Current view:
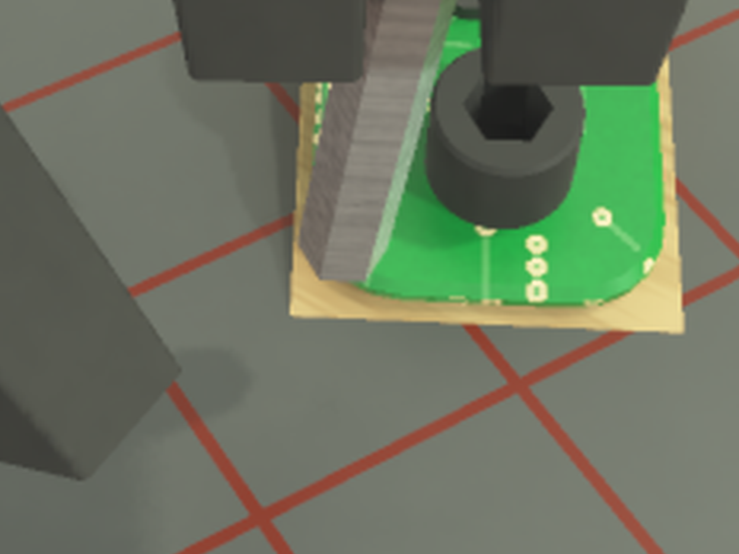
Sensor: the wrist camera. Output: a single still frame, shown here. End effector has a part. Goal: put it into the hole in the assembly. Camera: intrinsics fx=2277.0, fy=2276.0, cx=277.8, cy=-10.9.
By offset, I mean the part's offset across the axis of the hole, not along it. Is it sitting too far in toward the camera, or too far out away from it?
Too far in toward the camera

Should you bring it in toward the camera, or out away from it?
Out away from it

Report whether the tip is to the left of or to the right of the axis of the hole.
left

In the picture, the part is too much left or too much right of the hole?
Too much left

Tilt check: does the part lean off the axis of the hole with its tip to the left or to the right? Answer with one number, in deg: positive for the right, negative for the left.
-5

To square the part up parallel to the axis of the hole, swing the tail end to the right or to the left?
left
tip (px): [341, 248]
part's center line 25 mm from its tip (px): [387, 59]
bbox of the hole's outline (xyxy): [465, 71, 551, 141]
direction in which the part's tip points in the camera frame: [-0.09, 0.54, 0.84]
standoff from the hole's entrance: 4.2 mm
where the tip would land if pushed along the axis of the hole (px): [340, 276]
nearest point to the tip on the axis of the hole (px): [512, 75]
